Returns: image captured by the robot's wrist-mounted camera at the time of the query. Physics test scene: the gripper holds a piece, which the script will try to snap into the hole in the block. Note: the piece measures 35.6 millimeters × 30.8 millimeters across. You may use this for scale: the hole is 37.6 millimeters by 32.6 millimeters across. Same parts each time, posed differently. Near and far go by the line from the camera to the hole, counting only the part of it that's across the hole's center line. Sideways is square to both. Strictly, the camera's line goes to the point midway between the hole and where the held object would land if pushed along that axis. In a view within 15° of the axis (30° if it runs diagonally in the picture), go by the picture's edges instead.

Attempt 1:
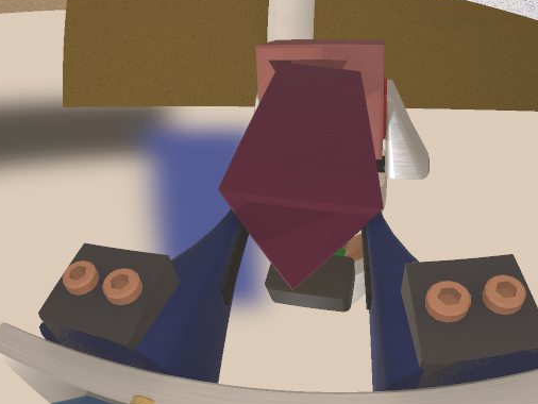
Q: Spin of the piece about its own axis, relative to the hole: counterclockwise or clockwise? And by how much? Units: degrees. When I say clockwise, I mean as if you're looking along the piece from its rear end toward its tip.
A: clockwise, 8°

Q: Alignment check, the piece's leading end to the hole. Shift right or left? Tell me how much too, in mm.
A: left, 6.0 mm

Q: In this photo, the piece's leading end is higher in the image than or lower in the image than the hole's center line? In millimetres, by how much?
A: lower, 1.0 mm

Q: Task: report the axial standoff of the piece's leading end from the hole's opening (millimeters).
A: 5.0 mm

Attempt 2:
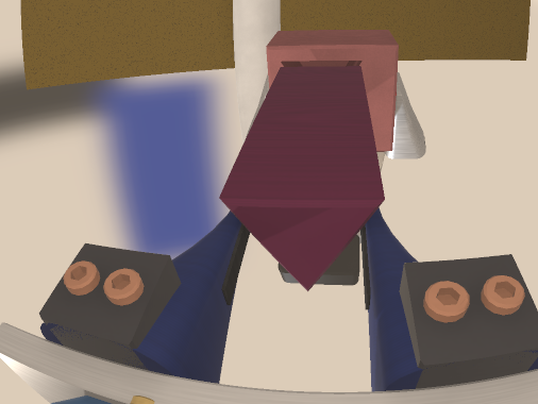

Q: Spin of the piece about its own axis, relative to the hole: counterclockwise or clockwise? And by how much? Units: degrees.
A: 0°

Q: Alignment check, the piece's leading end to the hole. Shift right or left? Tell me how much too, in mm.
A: 0.0 mm

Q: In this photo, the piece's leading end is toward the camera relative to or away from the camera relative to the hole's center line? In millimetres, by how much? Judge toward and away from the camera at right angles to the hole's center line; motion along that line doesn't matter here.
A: 0.0 mm

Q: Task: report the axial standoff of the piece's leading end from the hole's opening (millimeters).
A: 5.8 mm

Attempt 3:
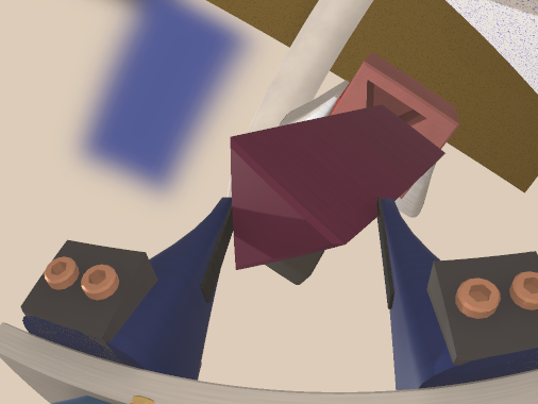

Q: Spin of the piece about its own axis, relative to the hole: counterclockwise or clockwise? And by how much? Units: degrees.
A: counterclockwise, 1°

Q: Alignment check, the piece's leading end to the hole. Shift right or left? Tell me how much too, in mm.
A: left, 10.8 mm

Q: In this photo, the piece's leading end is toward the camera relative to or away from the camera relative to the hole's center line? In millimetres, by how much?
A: away, 2.0 mm

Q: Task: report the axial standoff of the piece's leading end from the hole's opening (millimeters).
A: 32.2 mm

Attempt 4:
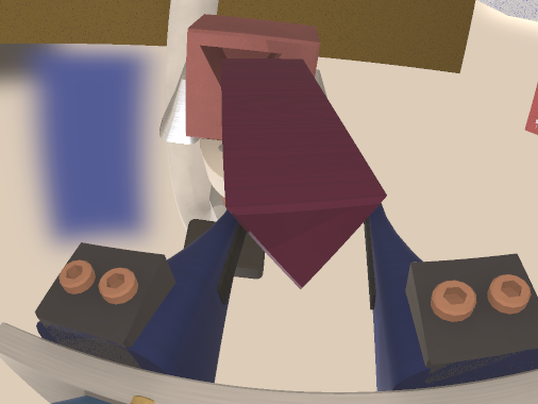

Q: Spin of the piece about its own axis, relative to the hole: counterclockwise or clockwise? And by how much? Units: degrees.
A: counterclockwise, 3°

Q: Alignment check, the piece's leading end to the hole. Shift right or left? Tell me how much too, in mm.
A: left, 10.9 mm

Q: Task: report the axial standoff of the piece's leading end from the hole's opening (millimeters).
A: 5.4 mm

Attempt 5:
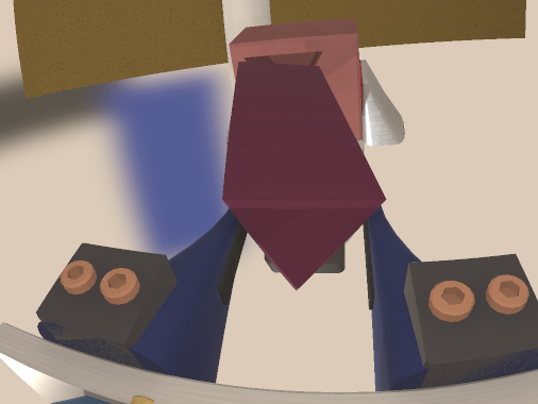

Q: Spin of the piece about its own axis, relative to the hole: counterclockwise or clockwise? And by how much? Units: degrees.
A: clockwise, 12°

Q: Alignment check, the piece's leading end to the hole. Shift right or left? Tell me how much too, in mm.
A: right, 2.1 mm

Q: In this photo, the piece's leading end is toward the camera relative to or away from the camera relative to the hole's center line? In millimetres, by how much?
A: away, 1.1 mm

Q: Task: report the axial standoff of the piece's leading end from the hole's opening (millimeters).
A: 10.3 mm
